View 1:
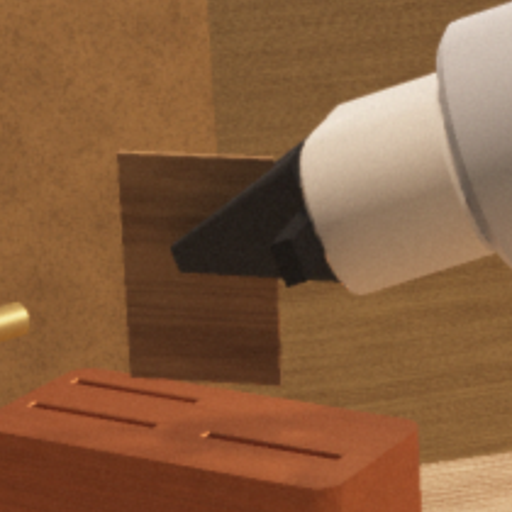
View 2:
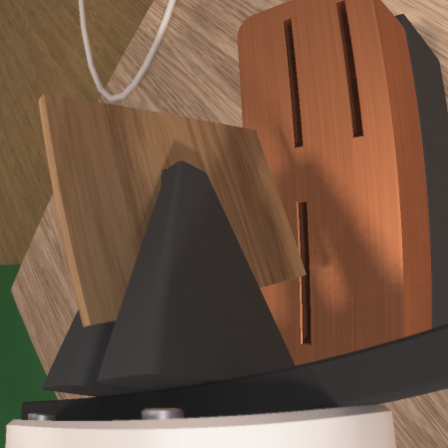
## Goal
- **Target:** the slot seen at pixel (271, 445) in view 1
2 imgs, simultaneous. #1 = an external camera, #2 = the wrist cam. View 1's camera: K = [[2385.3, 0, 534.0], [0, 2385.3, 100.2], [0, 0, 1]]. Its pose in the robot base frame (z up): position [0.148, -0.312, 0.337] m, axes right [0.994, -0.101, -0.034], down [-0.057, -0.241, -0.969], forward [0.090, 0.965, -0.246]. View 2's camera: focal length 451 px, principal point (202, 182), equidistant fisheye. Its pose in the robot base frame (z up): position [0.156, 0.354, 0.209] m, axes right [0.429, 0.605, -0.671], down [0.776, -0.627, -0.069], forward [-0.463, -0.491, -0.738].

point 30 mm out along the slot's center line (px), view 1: (265, 340)
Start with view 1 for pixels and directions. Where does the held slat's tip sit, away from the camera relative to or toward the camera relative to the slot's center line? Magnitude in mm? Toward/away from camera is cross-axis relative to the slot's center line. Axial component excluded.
away, 13.1 mm
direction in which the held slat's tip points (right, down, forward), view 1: [0.01, 0.96, 0.28]
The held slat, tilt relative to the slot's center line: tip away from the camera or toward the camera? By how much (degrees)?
away, 2 deg
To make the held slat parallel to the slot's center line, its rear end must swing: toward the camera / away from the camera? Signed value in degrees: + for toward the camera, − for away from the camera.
-2
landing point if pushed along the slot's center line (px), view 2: (305, 202)
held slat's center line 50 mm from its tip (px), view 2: (126, 202)
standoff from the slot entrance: 15.1 mm
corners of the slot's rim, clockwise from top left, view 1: (202, 435), (208, 432), (342, 455), (336, 459)
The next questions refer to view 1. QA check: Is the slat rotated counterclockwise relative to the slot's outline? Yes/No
Yes
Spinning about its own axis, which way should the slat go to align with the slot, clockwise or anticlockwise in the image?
It should go clockwise.
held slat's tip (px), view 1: (206, 380)
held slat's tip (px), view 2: (277, 201)
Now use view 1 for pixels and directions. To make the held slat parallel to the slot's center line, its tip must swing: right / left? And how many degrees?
right, 1 deg
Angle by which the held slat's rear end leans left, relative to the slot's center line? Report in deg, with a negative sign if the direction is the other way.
-1
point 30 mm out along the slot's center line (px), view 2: (243, 285)
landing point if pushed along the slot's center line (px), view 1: (210, 432)
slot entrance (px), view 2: (304, 273)
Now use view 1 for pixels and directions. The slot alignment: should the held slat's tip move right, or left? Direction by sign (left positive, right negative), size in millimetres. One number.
-16.3
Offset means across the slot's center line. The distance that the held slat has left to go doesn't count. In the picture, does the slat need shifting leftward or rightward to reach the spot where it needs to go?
It needs shifting rightward.
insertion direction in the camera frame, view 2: [0.67, 0.07, 0.74]
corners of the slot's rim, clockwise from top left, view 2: (297, 202), (305, 201), (310, 344), (301, 343)
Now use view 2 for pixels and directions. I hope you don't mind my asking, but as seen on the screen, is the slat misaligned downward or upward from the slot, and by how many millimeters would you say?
Upward, 20.9 mm
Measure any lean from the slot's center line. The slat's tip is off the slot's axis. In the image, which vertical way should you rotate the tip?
Down
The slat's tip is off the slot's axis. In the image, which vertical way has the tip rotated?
Up
